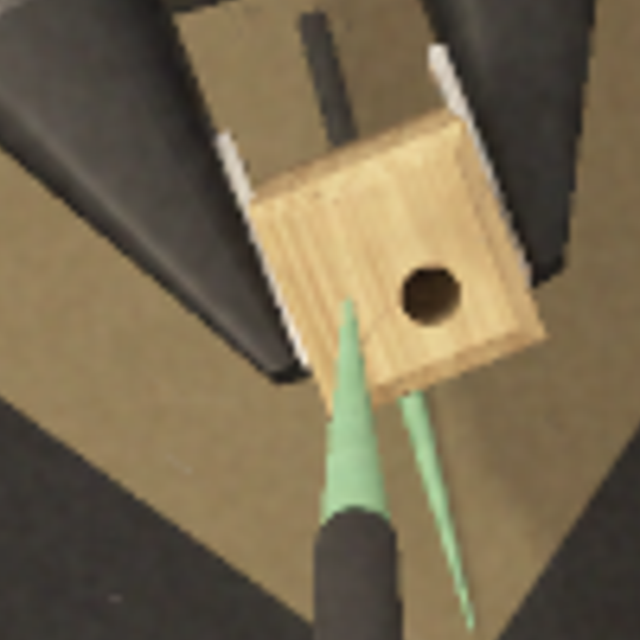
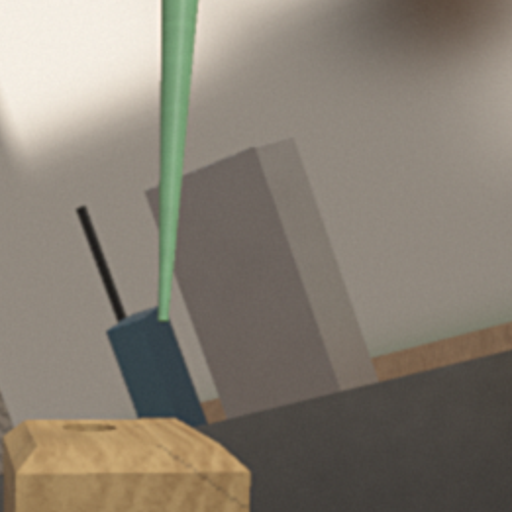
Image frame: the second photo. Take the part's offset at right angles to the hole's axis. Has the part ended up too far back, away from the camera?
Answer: No
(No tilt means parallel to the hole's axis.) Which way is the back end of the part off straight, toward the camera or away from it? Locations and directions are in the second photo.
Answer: Away from the camera, by 13°.
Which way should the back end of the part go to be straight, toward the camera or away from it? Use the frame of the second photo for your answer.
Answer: Toward the camera, by 13°.
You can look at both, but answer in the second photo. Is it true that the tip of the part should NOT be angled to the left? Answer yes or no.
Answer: yes
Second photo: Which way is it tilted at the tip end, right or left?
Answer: left
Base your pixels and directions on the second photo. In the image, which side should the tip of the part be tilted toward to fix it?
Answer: Right
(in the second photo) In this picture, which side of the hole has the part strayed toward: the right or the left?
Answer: It has strayed toward the right.
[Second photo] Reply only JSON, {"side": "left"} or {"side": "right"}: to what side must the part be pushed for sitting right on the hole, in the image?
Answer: {"side": "left"}
